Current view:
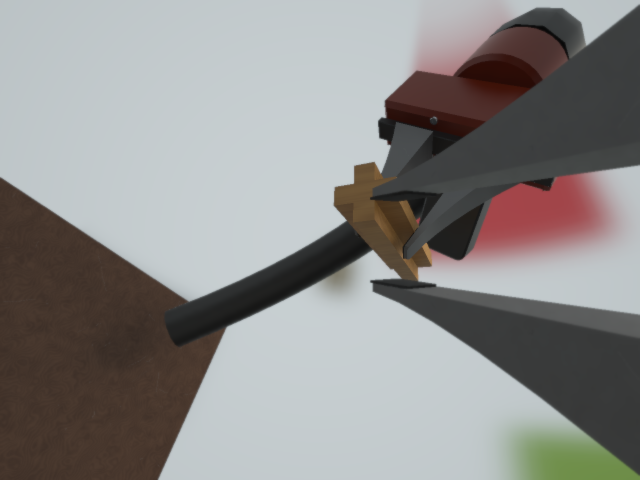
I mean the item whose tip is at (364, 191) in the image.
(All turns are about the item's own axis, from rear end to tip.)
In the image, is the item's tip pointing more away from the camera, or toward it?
toward

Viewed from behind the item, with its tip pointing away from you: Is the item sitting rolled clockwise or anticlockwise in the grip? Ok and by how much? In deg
30.6° clockwise
